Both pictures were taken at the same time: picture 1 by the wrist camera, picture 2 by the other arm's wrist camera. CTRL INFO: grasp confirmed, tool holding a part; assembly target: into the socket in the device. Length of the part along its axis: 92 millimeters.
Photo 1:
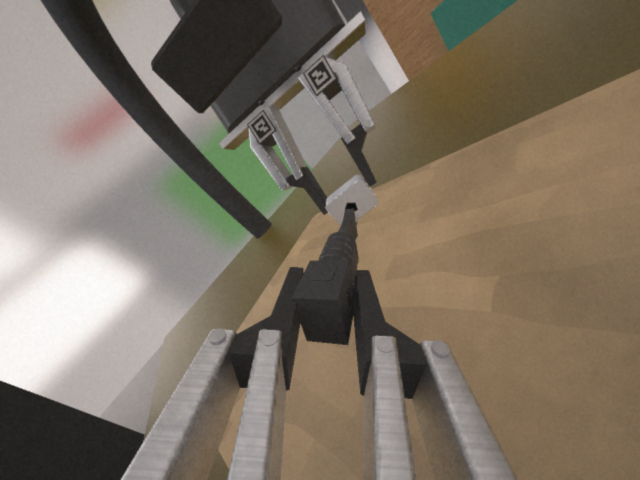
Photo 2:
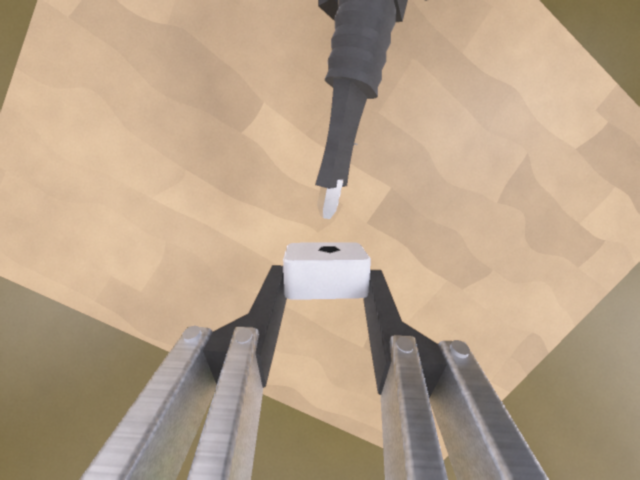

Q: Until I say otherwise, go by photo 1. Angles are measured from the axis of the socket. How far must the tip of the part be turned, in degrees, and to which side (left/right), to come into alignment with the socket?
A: 11 degrees, left
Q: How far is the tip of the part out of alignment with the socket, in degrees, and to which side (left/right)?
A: 11 degrees, right
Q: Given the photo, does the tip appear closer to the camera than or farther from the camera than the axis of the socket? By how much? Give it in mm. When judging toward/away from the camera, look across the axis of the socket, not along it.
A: closer, 0.8 mm
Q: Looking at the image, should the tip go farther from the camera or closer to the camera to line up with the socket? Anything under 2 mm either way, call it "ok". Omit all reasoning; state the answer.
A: ok
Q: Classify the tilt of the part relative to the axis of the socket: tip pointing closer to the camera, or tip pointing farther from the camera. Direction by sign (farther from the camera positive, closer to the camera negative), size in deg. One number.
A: 0
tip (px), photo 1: (354, 214)
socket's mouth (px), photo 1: (351, 208)
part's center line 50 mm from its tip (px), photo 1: (341, 256)
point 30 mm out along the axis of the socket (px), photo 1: (353, 225)
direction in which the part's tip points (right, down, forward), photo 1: [0.25, -0.52, 0.82]
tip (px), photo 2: (325, 217)
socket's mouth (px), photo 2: (329, 249)
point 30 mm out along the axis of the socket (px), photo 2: (330, 177)
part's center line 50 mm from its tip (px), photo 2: (354, 75)
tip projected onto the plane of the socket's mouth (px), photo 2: (325, 249)
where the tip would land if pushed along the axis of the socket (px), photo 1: (352, 206)
